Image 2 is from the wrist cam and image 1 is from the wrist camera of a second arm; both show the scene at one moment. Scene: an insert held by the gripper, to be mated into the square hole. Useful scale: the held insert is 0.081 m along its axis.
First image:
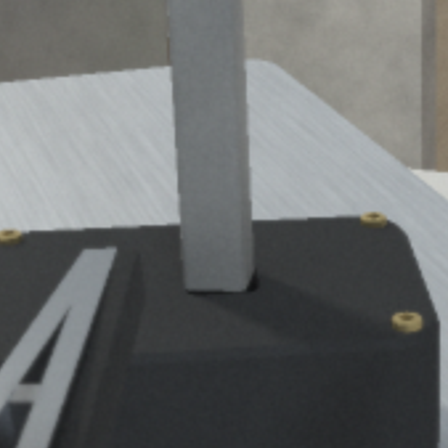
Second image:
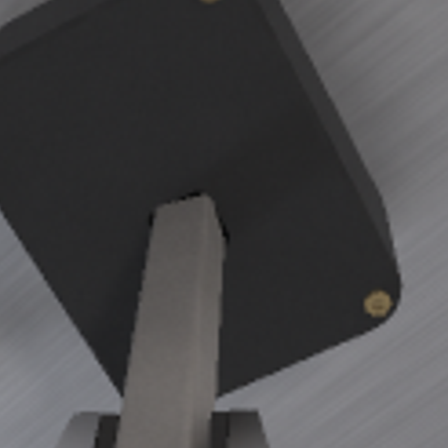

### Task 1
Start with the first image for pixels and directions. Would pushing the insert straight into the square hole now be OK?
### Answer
Not yet. Turn the insert 12° counterclockwise, as seen from its rear end. Then push it straight in.
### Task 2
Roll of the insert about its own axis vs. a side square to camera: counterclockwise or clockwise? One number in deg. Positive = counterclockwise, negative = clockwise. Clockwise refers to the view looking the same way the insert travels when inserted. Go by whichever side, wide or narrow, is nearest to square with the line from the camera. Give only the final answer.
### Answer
-12
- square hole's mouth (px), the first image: (222, 280)
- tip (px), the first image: (219, 278)
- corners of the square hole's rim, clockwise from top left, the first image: (186, 269), (256, 265), (259, 292), (186, 295)
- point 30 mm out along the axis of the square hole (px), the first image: (212, 97)
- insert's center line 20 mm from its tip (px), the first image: (213, 158)
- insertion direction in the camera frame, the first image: [0.00, 0.92, 0.39]
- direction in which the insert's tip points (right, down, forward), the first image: [0.00, 0.92, 0.39]
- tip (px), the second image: (189, 226)
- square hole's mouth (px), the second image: (188, 229)
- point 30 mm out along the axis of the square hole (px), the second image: (179, 310)
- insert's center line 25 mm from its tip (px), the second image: (182, 292)
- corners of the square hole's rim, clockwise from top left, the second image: (143, 216), (202, 187), (234, 242), (175, 269)
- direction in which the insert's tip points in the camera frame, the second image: [0.00, -0.55, 0.83]
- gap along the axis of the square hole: 0 mm
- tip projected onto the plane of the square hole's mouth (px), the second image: (189, 226)
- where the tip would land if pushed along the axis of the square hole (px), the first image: (219, 279)
